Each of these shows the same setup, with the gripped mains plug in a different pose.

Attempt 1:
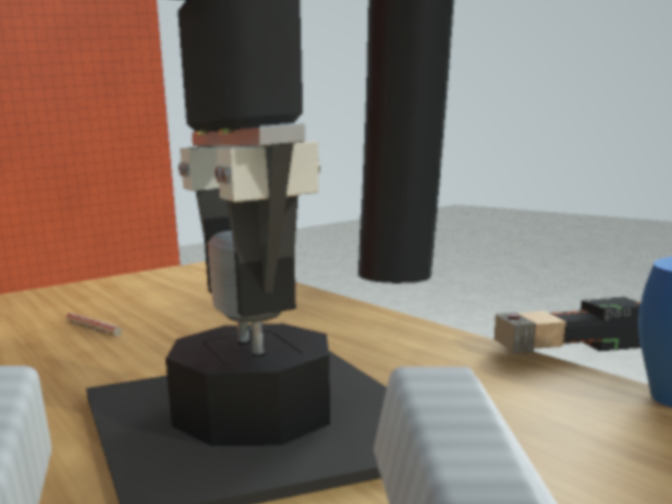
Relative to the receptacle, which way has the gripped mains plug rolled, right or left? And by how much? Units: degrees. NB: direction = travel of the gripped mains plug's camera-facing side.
0°

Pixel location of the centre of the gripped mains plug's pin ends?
(250, 347)

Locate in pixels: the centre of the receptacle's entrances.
(250, 347)

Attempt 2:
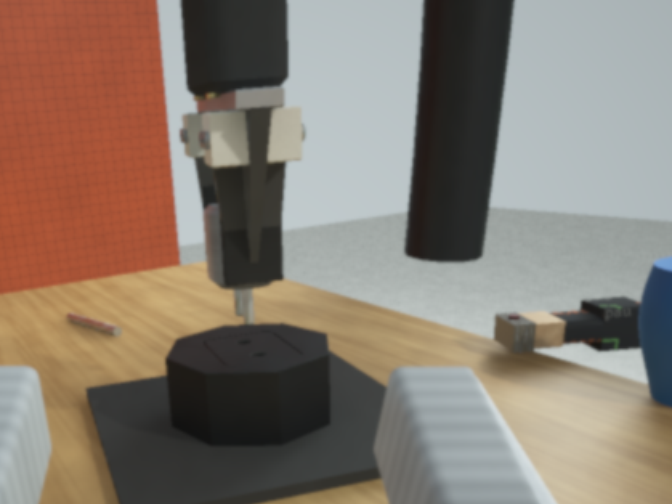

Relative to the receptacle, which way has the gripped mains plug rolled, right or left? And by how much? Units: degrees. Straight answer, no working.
7° left

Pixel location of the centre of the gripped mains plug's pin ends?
(244, 319)

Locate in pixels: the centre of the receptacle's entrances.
(250, 347)

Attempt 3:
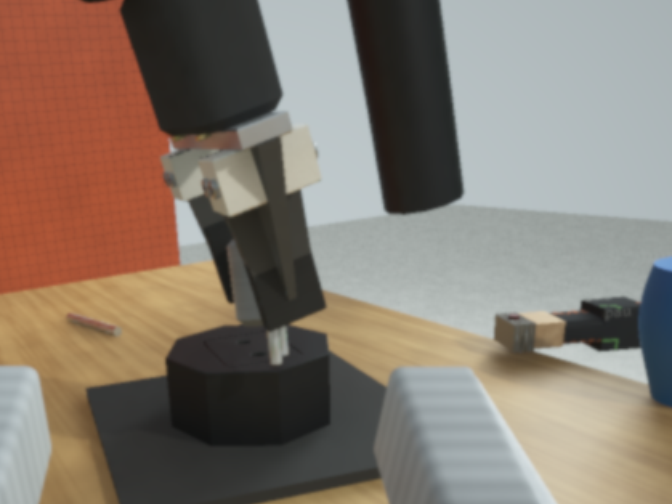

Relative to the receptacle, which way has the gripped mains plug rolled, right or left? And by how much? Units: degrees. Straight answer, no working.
28° left

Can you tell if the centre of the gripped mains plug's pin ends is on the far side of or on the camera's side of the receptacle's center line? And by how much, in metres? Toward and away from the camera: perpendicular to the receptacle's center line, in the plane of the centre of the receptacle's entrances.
0.0309 m to the camera's side

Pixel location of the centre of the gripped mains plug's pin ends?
(280, 360)

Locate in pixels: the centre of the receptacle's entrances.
(250, 347)

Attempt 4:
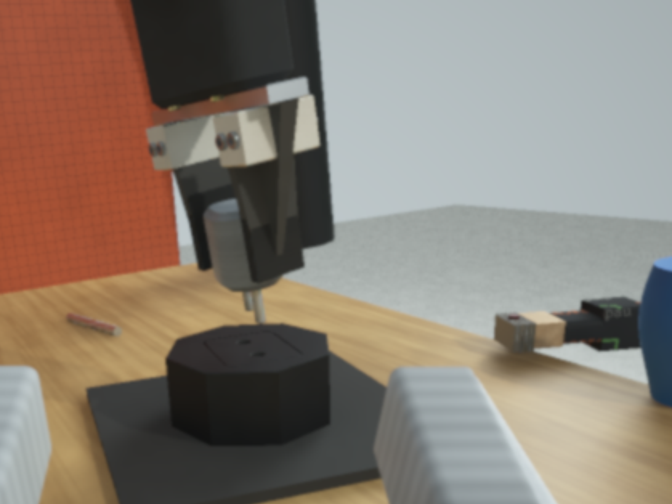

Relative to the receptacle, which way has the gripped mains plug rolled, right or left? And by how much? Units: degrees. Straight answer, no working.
5° left

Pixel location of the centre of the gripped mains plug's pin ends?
(255, 315)

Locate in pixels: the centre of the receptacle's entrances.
(250, 347)

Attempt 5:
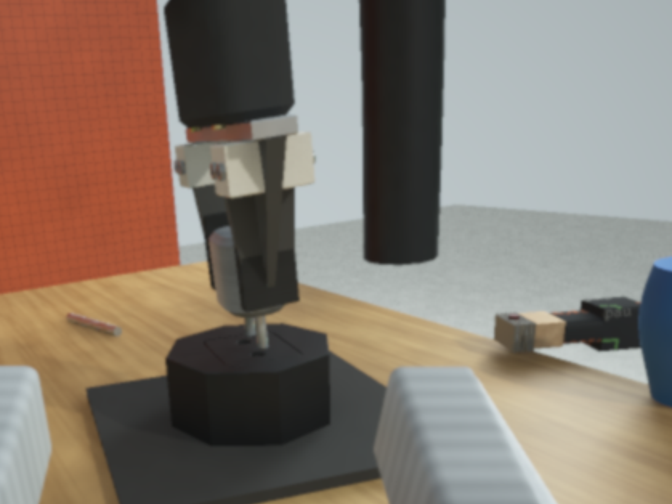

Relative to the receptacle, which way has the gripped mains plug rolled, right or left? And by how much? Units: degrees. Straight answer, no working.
3° left

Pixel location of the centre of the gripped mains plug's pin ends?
(256, 341)

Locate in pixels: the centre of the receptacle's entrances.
(250, 347)
